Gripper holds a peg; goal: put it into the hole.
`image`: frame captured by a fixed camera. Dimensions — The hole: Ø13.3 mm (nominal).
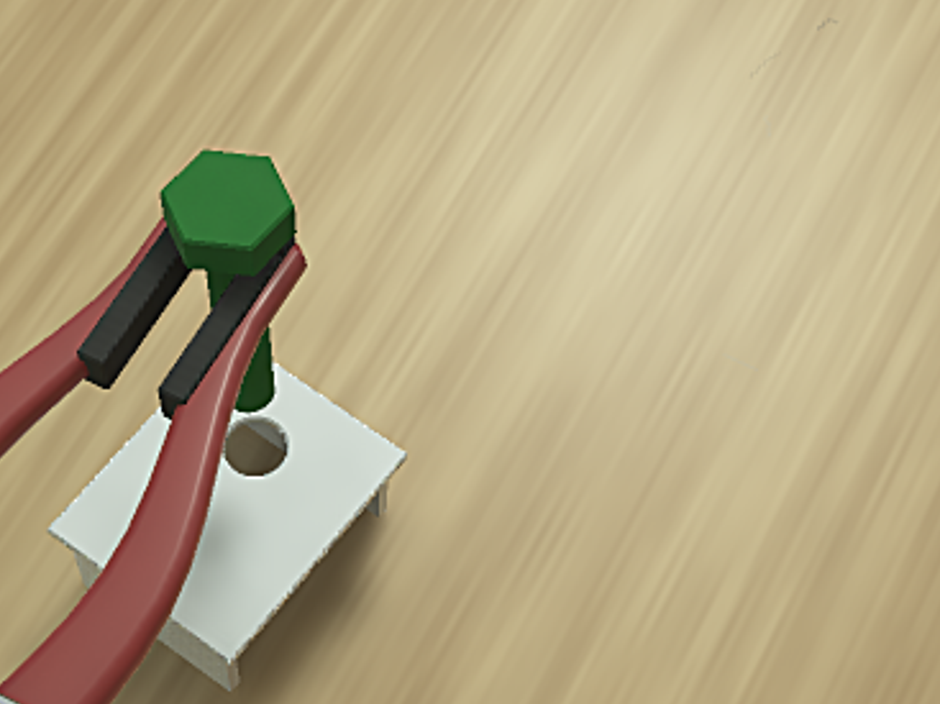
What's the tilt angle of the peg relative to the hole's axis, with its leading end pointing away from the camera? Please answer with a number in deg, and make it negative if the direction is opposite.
-4
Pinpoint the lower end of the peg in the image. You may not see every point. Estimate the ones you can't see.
[248, 390]
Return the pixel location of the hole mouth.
[255, 446]
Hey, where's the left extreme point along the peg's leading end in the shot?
[222, 393]
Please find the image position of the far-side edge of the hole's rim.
[252, 418]
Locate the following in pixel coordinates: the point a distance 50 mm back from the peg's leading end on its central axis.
[230, 232]
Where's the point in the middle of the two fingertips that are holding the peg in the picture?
[245, 226]
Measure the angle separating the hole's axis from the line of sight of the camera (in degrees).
27°
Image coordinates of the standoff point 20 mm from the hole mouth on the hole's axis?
[250, 400]
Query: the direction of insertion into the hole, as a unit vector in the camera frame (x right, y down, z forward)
[-0.04, 0.38, 0.92]
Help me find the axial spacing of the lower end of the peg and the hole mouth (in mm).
24 mm
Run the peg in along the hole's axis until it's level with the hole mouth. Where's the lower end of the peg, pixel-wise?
[254, 446]
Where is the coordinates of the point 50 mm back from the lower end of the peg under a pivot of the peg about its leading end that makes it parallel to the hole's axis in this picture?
[233, 250]
